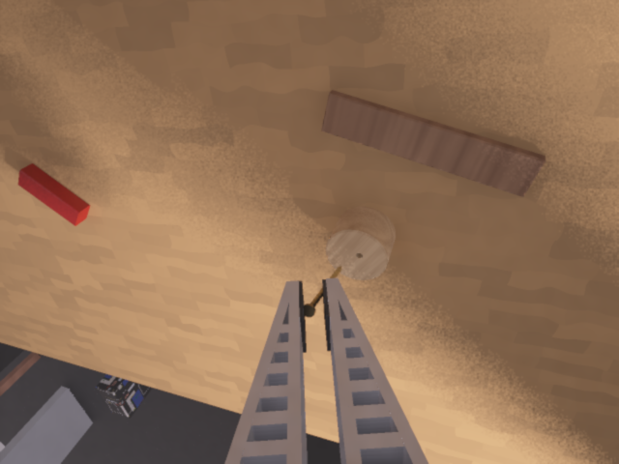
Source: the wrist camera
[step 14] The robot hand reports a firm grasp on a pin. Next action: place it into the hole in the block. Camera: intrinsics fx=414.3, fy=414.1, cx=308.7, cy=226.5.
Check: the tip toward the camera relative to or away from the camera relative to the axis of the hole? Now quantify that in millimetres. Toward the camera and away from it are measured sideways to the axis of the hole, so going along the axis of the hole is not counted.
away, 1.6 mm

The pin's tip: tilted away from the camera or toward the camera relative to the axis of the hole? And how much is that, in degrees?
away, 19°

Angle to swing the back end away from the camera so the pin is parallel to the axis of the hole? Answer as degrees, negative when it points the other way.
+19

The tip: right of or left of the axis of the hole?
left

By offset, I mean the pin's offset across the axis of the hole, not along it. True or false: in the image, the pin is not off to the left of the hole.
False

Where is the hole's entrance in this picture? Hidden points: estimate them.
[359, 255]

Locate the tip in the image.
[341, 266]

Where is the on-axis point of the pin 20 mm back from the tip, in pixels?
[328, 284]

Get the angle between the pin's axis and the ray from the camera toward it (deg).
25°

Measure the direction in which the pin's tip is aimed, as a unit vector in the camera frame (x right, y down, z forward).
[0.33, -0.26, 0.91]

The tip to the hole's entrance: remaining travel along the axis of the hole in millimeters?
8.6 mm

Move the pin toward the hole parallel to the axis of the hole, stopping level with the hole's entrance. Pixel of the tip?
[347, 253]

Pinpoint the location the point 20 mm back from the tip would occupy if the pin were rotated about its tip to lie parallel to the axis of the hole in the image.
[327, 299]
